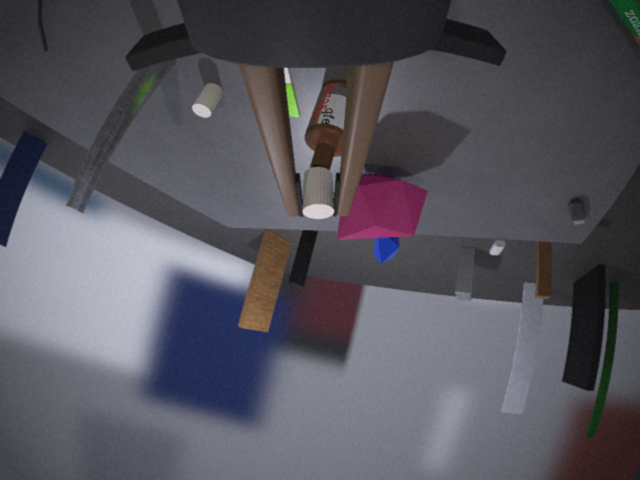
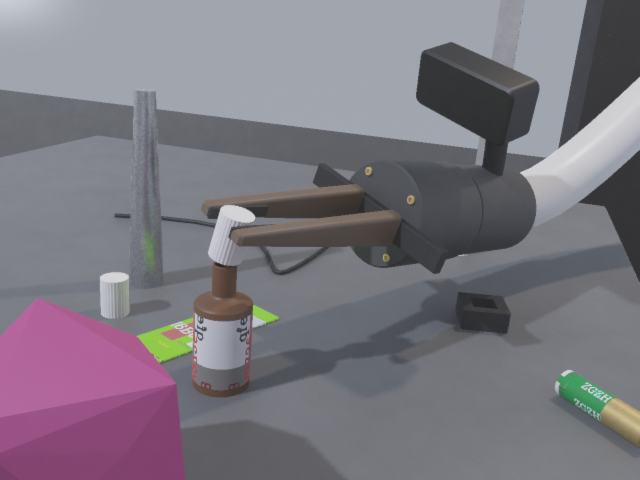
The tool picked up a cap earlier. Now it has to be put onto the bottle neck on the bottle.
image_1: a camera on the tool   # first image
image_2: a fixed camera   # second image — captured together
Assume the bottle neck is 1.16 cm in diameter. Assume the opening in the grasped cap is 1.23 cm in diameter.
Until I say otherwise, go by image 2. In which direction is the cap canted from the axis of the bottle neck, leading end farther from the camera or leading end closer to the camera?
farther
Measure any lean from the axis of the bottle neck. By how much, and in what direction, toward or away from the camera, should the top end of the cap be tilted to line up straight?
8.5° away from the camera
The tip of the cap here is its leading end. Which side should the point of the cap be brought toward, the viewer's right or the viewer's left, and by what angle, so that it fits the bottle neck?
The viewer's right, 13.1°
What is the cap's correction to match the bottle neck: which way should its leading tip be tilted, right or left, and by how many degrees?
Right, 13.1 degrees
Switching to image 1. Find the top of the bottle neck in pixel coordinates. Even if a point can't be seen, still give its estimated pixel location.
(319, 170)
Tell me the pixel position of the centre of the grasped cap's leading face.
(317, 175)
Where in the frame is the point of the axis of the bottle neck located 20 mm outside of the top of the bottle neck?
(310, 201)
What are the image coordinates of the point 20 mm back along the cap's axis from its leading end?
(318, 206)
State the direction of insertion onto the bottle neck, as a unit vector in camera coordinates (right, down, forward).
[0.24, -0.94, 0.25]
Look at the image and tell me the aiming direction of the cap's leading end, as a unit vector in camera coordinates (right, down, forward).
[0.00, -0.93, 0.37]
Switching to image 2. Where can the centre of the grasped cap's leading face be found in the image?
(225, 256)
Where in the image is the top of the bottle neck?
(224, 263)
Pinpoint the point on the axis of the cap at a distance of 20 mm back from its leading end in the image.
(236, 219)
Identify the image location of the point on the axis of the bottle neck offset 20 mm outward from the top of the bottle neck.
(226, 223)
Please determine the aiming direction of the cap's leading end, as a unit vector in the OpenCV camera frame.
[-0.32, 0.86, 0.41]
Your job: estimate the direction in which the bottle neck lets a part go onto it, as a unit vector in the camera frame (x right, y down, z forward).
[-0.08, 0.95, 0.32]
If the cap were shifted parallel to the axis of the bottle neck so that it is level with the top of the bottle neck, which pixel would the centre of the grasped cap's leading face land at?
(224, 263)
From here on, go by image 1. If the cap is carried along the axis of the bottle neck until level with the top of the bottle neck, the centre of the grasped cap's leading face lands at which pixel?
(319, 170)
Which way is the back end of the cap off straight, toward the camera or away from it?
Toward the camera, by 8.3°.
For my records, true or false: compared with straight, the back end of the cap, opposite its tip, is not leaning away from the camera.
True
